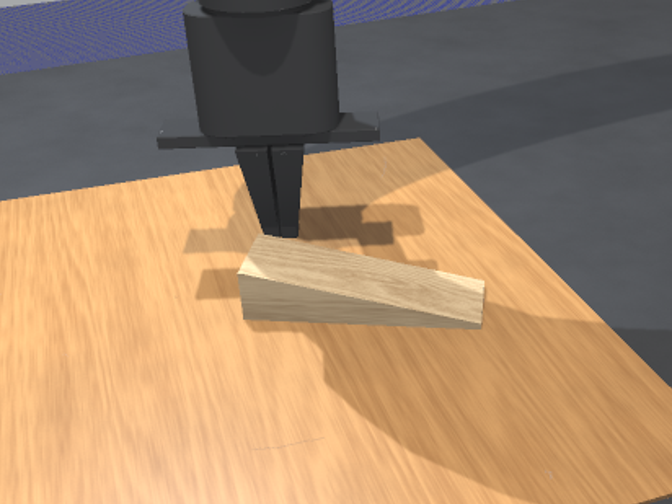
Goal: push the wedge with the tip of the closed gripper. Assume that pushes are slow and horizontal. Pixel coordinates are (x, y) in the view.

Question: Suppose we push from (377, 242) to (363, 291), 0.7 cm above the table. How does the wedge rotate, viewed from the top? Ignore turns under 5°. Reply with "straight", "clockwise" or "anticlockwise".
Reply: clockwise
